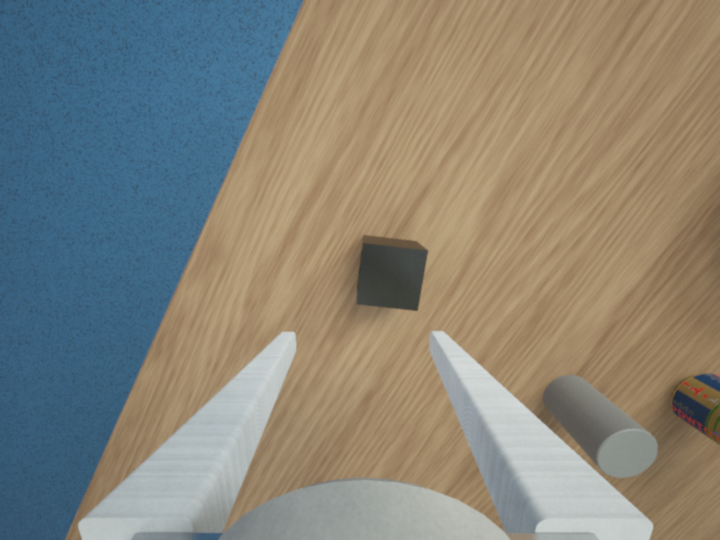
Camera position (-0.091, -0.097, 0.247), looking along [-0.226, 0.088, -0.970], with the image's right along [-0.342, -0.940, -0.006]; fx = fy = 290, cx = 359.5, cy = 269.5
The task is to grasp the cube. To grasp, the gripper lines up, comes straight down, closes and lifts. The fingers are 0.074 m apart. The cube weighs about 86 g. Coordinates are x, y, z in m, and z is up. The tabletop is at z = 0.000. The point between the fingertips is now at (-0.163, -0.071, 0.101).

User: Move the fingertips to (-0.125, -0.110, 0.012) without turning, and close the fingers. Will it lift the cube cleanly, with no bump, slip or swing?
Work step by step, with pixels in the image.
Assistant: Open fingertips: (344, 233) and (436, 232)
Their height above the table: 0.012 m
Way in: clear.
The fingers overlap it by 0.033 m from their tips.
They meet a corner or a slope.
That's too steep for friction to hold.
Answer: No.

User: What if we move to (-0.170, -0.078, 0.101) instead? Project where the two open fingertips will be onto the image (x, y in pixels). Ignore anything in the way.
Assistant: (312, 348) and (445, 347)

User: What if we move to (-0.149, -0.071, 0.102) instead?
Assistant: (284, 319) and (422, 319)
